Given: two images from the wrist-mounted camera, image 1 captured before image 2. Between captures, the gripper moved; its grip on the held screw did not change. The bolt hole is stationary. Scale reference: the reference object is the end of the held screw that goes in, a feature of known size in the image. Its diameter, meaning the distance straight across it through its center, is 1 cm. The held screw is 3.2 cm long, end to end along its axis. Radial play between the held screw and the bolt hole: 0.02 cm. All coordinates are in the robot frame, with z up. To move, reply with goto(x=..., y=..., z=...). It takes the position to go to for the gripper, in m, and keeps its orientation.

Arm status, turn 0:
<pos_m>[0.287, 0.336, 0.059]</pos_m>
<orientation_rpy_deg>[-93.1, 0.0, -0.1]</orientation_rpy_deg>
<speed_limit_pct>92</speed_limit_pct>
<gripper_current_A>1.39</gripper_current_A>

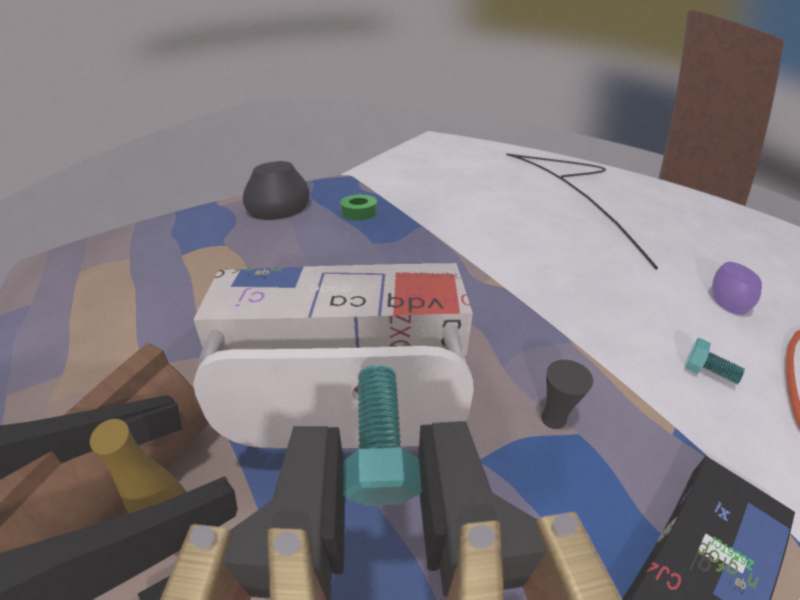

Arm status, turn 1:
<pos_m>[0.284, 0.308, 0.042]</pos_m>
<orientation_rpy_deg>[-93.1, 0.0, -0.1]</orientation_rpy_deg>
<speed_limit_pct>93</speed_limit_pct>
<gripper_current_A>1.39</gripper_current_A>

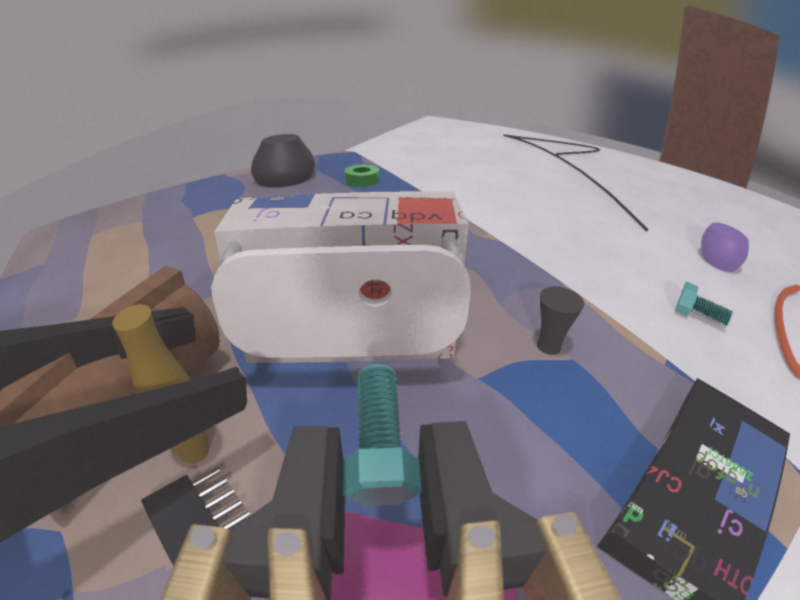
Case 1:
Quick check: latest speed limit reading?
93%

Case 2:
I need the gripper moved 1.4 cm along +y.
goto(x=0.284, y=0.322, z=0.042)

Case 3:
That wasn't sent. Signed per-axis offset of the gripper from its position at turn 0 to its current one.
[-0.003, -0.028, -0.017]
